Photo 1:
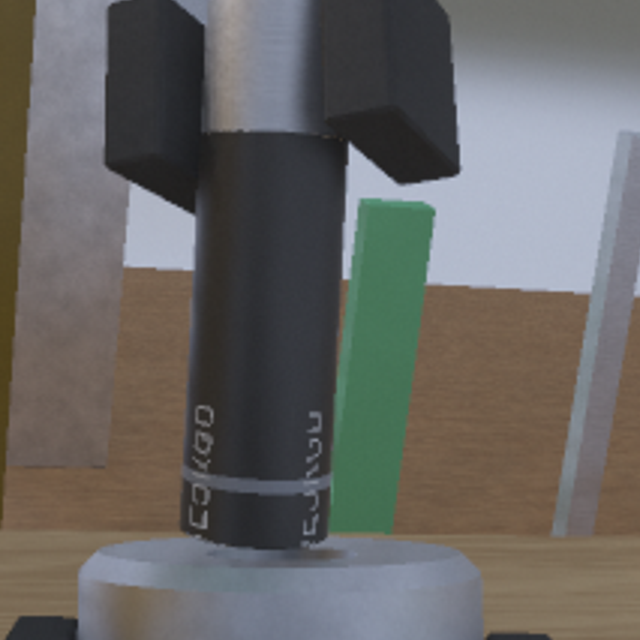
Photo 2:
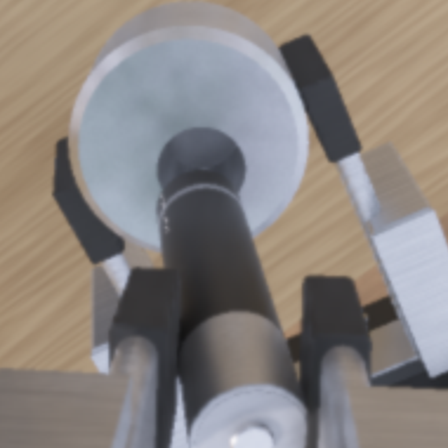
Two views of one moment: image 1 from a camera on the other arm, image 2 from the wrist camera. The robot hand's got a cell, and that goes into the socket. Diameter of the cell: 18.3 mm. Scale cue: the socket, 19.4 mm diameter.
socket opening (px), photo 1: (282, 553)
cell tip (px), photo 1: (253, 531)
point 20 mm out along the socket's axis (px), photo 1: (281, 395)
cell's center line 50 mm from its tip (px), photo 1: (275, 125)
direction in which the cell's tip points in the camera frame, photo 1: [-0.05, 1.00, -0.02]
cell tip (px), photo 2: (198, 207)
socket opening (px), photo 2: (201, 170)
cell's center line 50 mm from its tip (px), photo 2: (235, 367)
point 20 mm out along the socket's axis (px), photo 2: (201, 206)
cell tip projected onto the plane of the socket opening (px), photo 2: (198, 201)
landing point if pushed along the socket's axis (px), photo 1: (253, 558)
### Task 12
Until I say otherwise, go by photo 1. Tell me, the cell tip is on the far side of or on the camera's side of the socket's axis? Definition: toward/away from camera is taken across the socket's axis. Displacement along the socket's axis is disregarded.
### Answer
camera's side
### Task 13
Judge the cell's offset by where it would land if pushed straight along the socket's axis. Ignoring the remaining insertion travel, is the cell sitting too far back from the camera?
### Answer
No.
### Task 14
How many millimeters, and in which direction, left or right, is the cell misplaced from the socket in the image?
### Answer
3.6 mm, left
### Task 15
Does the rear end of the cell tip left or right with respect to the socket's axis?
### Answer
right
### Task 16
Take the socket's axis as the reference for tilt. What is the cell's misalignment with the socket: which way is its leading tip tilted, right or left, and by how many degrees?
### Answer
Left, 3 degrees
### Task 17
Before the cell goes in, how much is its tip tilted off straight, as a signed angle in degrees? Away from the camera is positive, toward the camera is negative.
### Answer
+10°
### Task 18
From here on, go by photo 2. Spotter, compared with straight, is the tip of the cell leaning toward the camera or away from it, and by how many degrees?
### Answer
Toward the camera, 7°
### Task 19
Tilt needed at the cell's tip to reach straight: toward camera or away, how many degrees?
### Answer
Away, 7°
